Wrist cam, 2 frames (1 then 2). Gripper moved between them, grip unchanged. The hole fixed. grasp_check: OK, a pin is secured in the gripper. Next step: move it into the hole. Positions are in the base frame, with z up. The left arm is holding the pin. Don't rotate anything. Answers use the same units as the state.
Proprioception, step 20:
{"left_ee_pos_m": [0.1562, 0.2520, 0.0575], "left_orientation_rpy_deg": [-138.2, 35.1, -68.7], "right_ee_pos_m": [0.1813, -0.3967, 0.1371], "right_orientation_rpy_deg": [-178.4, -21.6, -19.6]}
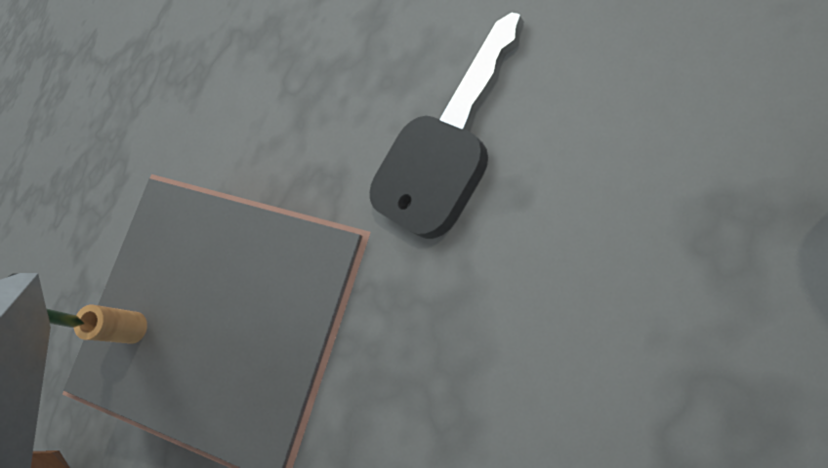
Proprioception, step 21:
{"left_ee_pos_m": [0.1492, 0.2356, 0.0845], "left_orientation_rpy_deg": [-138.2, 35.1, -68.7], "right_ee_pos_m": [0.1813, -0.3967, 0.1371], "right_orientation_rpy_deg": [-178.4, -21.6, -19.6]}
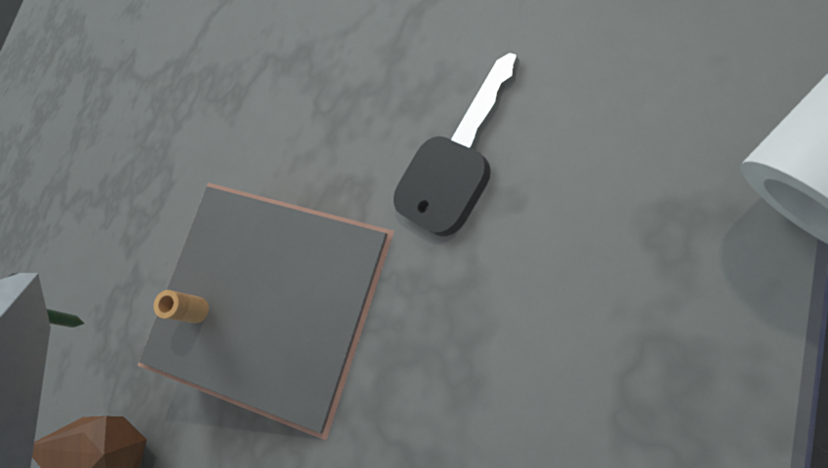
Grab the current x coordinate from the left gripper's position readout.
0.1492 m

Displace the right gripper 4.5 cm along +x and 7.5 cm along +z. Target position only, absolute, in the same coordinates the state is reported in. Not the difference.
[0.2263, -0.3967, 0.2121]
